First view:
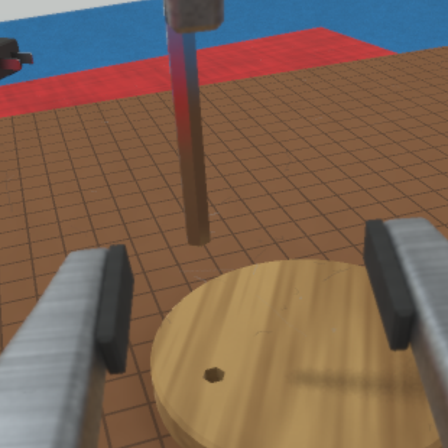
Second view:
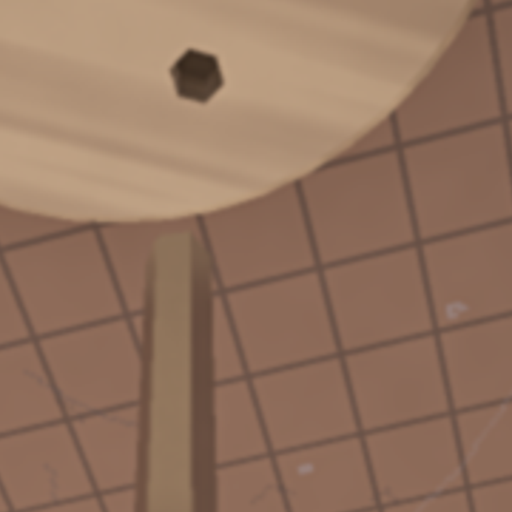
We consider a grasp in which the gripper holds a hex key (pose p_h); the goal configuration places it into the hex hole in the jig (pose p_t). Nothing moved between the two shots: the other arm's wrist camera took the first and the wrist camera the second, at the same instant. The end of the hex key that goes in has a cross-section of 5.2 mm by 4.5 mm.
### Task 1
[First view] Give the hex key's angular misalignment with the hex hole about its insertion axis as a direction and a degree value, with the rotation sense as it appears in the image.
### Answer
anticlockwise 22 deg
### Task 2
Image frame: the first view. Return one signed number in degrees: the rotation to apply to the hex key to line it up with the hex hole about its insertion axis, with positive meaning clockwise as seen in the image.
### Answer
22
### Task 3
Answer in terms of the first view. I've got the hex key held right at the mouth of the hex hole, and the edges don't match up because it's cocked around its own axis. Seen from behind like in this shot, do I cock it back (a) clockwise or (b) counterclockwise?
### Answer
a
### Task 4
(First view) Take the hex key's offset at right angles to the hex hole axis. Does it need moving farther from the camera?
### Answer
No.
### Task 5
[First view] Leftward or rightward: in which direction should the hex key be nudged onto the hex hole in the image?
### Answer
Rightward
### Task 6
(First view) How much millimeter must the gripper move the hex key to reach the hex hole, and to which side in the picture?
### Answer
1.0 mm to the right
